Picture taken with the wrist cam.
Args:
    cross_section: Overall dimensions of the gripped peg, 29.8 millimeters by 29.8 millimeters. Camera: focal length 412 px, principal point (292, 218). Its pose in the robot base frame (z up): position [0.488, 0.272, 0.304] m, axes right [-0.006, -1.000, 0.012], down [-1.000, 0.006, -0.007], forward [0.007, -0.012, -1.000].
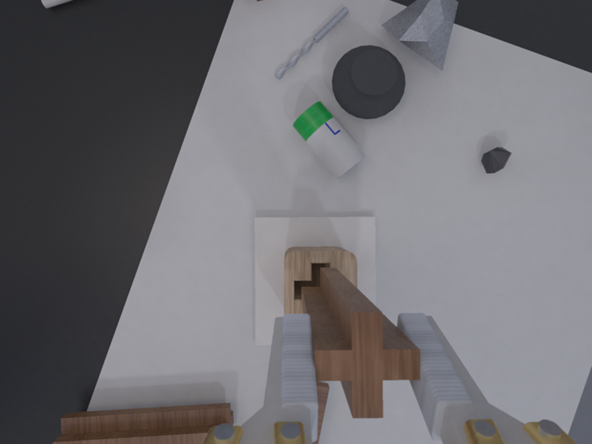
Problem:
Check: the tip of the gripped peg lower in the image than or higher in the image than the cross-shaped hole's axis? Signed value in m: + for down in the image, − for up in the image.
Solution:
-0.001
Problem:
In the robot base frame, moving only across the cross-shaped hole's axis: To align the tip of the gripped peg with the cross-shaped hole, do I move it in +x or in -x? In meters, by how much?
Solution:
0.001 m -x
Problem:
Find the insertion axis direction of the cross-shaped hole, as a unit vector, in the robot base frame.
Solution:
[0.00, 0.00, -1.00]
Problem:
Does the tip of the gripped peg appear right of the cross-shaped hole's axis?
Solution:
Yes
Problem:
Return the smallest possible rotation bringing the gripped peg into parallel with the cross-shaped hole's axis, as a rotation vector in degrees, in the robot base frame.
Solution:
[0, 0, 0]
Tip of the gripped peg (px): (328, 294)
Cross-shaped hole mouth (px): (320, 289)
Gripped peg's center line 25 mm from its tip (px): (333, 303)
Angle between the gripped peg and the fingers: 21 deg
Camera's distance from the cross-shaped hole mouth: 25.5 cm
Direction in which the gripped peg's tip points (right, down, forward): [-0.01, 0.01, 1.00]
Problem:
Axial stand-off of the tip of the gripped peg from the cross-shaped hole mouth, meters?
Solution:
Unclear from nearly end-on: probably 0.000 to 0.027 m. A side view would settle it.
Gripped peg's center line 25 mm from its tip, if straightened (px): (333, 303)
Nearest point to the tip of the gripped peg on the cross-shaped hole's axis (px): (323, 295)
